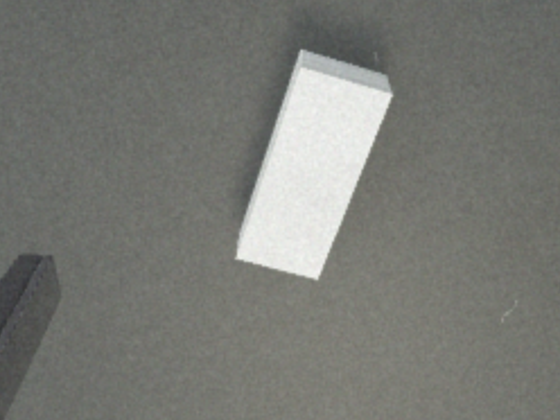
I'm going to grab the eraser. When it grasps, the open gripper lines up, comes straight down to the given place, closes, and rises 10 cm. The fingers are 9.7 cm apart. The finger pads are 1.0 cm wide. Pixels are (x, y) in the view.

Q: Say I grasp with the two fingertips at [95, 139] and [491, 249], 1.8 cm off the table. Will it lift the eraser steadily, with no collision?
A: No.
